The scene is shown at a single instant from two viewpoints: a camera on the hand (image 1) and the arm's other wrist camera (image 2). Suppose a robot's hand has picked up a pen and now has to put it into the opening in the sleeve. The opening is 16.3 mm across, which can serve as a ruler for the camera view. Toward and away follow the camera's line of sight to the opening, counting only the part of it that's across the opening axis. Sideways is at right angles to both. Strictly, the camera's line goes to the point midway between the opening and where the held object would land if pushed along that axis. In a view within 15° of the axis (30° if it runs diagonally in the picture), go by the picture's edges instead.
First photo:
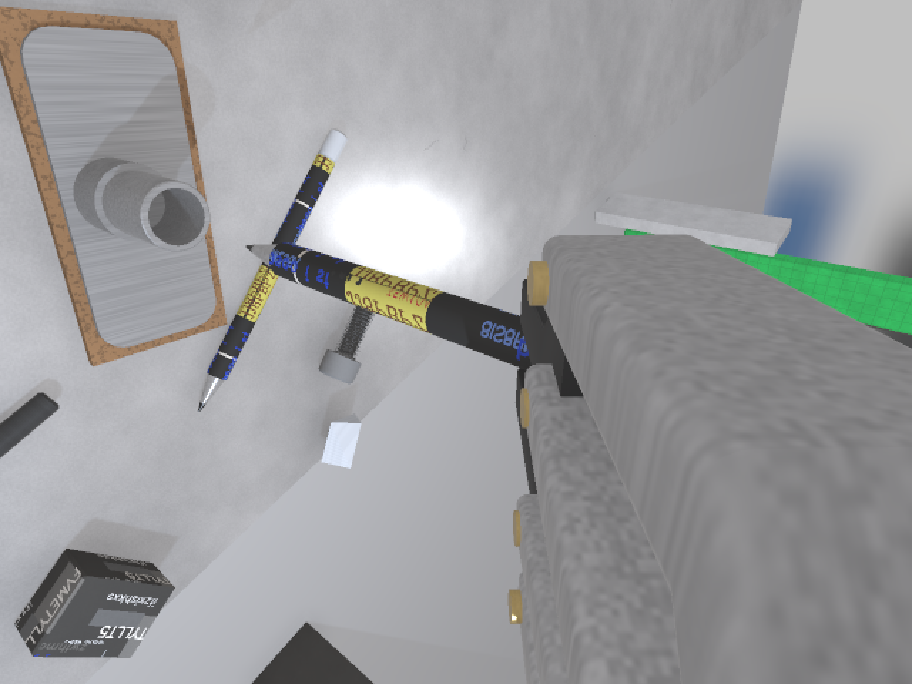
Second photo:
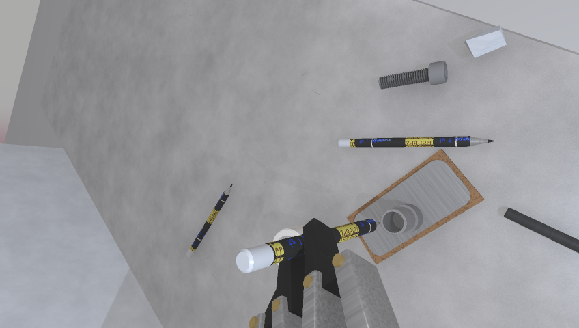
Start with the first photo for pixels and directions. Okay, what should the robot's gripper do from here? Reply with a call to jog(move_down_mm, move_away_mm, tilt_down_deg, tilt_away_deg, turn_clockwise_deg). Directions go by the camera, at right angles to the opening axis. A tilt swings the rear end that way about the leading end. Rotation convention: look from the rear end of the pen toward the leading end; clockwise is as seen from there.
jog(-1.4, -2.6, 0, 0, 0)
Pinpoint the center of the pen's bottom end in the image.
(247, 246)
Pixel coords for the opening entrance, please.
(177, 217)
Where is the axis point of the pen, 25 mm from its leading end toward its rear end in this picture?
(306, 267)
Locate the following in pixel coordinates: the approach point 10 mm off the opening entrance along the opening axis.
(195, 223)
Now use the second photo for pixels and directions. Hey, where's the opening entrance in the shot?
(393, 222)
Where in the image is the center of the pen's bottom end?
(379, 222)
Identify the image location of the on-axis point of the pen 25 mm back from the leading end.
(364, 226)
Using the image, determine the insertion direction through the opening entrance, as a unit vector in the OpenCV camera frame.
[0.59, 0.06, 0.81]
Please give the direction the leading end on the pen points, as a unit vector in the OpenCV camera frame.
[0.59, 0.06, 0.81]
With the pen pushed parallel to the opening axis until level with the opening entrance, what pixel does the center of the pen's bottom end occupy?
(394, 218)
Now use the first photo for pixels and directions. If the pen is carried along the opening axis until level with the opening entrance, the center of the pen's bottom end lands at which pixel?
(184, 224)
